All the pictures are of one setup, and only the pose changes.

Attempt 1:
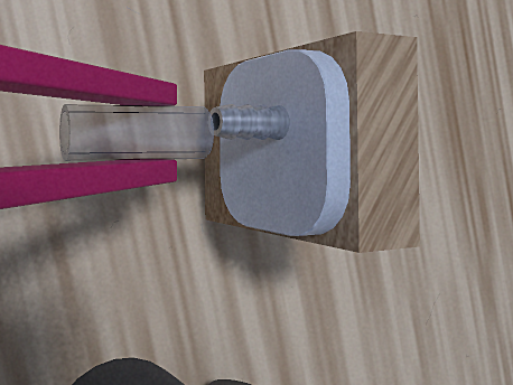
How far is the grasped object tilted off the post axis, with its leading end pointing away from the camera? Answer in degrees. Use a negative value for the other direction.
-5
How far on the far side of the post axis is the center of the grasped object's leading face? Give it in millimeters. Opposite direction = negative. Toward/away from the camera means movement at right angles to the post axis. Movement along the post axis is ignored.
-2

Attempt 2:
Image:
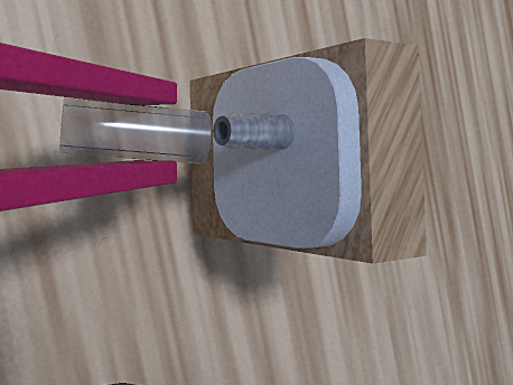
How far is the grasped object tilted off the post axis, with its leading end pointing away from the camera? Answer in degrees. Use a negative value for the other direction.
-20
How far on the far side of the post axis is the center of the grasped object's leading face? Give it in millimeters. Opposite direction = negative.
2

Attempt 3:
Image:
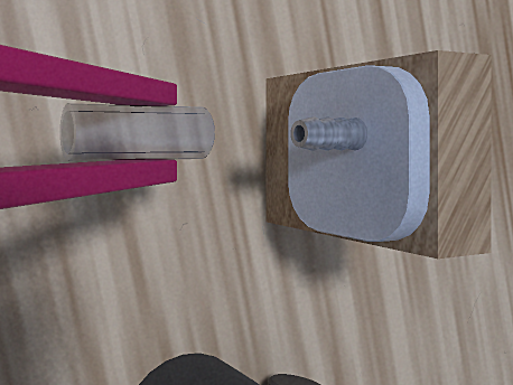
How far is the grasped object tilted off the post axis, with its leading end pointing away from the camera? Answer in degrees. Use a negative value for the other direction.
0
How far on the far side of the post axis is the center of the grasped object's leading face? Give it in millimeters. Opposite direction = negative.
0

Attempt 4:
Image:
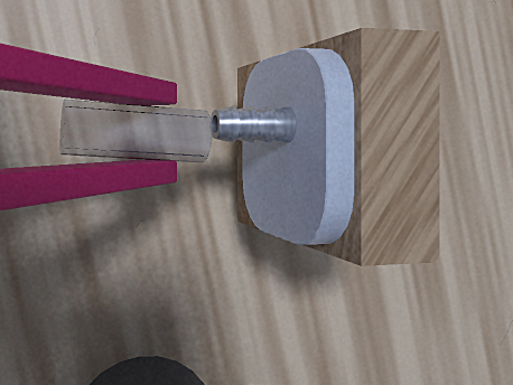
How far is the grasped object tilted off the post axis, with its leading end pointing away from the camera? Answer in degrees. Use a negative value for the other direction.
0
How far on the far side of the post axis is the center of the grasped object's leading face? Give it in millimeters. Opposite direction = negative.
-1

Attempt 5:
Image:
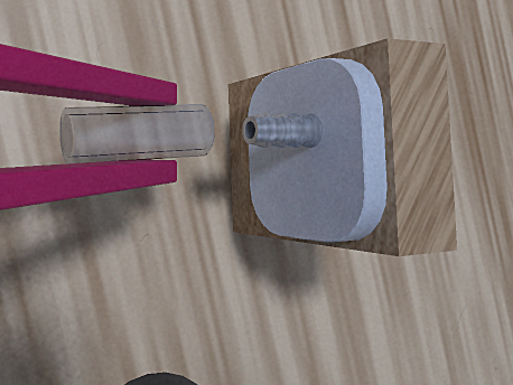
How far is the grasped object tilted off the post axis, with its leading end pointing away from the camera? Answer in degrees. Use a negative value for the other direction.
-1
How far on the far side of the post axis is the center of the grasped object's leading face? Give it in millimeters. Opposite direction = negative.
0

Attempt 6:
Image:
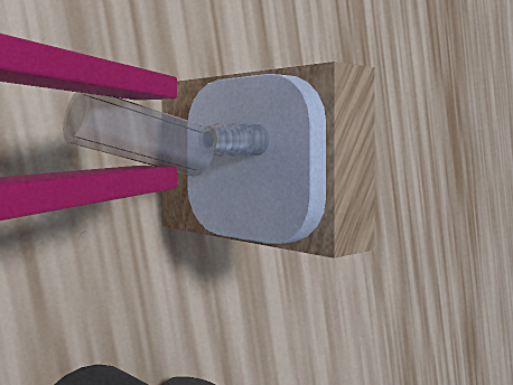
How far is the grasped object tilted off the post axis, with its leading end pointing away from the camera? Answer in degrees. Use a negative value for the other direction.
-7
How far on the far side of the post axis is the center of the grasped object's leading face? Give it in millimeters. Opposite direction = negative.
-6

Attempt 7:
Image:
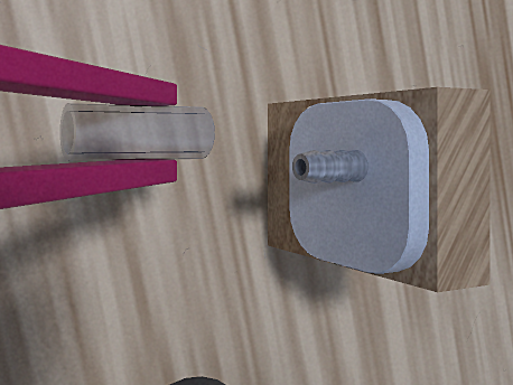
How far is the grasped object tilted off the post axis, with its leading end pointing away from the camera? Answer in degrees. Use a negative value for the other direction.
0
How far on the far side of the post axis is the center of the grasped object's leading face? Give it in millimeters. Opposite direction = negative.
-2

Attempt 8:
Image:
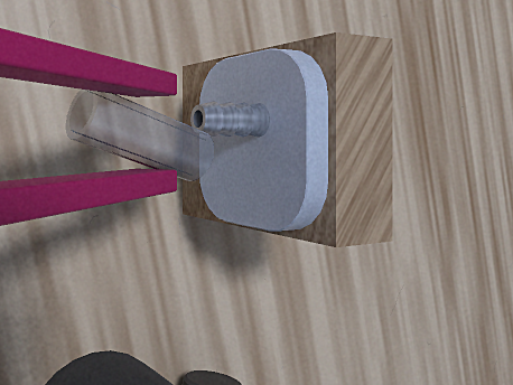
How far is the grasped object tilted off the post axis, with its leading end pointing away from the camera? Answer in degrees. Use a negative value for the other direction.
7
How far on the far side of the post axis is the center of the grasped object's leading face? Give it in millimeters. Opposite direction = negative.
-3
